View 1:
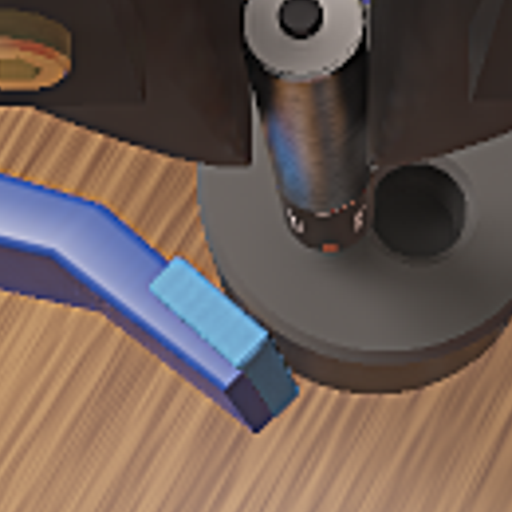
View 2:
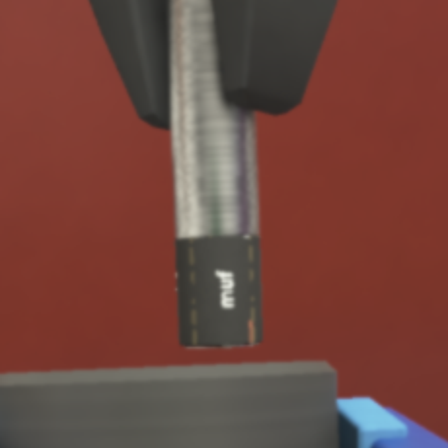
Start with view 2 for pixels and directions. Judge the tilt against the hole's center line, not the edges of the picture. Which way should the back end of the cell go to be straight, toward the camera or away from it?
Away from the camera, by 5°.
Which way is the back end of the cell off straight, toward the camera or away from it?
Toward the camera, by 5°.
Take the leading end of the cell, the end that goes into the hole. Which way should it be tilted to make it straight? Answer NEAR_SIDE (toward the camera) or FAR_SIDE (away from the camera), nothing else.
NEAR_SIDE
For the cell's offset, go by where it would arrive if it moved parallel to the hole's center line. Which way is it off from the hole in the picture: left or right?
Right
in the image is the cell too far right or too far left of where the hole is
too far right
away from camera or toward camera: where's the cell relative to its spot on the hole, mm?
toward camera, 6.5 mm
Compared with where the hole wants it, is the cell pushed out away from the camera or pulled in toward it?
Pulled in
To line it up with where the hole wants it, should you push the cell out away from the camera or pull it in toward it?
Push out
